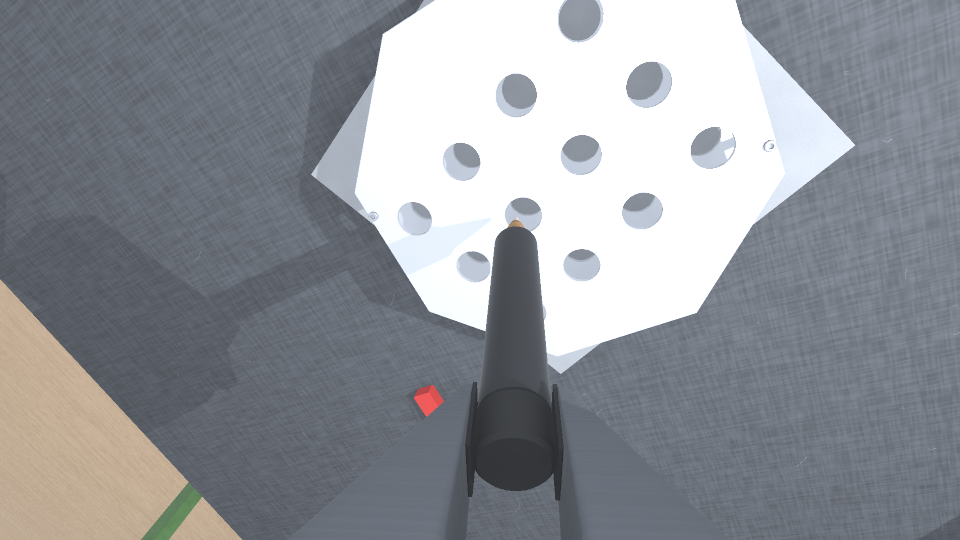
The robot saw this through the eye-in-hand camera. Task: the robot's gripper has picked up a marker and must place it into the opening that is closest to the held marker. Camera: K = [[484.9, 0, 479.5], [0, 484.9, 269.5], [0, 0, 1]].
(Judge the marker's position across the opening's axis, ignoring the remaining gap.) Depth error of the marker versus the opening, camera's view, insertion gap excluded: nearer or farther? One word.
nearer
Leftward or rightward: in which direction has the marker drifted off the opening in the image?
Leftward
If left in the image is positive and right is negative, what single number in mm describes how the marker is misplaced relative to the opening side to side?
+3.0 mm
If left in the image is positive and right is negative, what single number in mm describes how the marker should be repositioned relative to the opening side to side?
-3.0 mm
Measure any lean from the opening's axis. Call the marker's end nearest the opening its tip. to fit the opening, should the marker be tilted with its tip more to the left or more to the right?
right
